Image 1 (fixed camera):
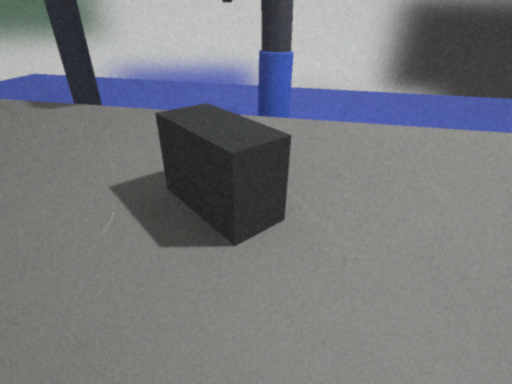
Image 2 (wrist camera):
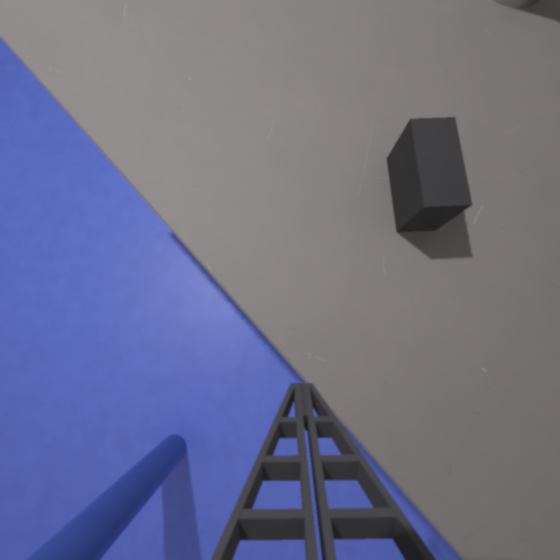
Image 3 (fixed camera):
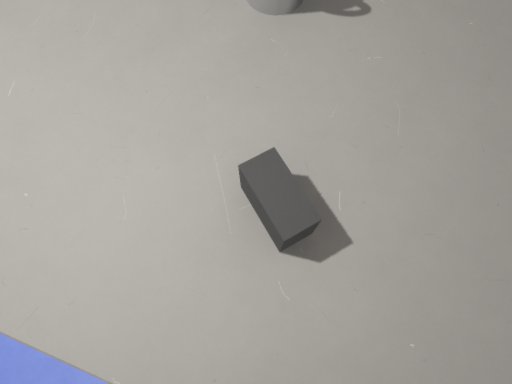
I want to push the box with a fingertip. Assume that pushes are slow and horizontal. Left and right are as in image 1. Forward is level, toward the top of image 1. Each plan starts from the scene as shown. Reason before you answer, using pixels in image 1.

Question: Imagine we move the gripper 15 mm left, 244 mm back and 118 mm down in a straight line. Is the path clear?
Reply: Path of the gripper's tip: (228, 0) to (168, 265)
Height above the table: 114 mm to -5 mm
After 172 mm, a finger hits the box at (207, 119).
Answer: No

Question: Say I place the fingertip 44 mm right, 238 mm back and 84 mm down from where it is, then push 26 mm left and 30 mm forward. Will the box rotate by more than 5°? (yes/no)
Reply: Center of mass: (219, 166)
Path: (290, 200) to (237, 169)
The line of the push goes through the center of mass.
That leaves almost no lever to turn it.
Answer: no

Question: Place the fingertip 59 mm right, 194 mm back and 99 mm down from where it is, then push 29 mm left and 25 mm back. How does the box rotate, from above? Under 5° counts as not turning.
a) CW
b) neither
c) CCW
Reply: Center of mass: (219, 166)
Path: (305, 183) to (257, 205)
Looking along the push, its line passes 33 mm left of the center of mass.
Pushing on the left turns it clockwise.
Answer: a

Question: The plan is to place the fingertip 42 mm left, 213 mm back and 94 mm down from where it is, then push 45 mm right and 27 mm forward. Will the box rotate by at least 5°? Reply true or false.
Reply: Center of mass: (219, 166)
Path: (125, 190) to (214, 169)
Looking along the push, its line passes 9 mm left of the center of mass.
Pushing on the left turns it clockwise.
Answer: true
